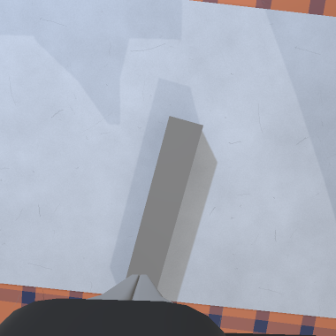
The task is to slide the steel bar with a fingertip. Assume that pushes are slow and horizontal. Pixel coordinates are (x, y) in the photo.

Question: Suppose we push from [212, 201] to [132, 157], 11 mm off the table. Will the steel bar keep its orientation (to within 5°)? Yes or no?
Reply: No
